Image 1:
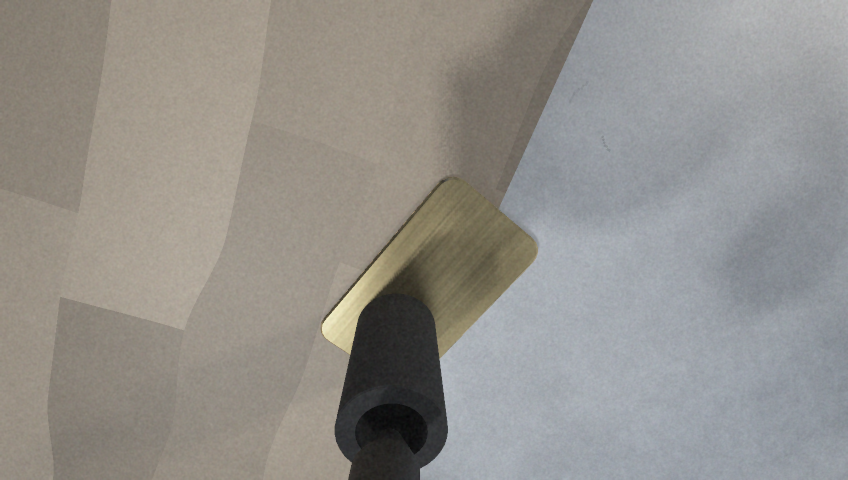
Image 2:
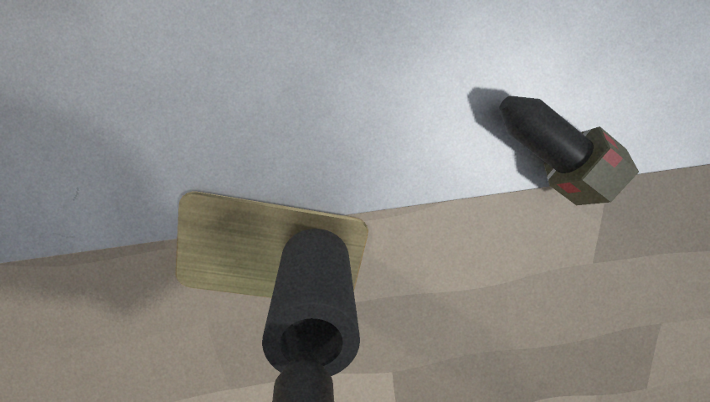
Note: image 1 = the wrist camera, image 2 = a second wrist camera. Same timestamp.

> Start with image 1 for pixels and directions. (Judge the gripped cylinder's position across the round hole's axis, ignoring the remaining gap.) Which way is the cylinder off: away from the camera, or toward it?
toward

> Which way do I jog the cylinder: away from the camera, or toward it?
away

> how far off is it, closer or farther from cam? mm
closer, 2 mm

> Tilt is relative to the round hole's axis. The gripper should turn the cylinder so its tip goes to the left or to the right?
So the tip goes to the left.
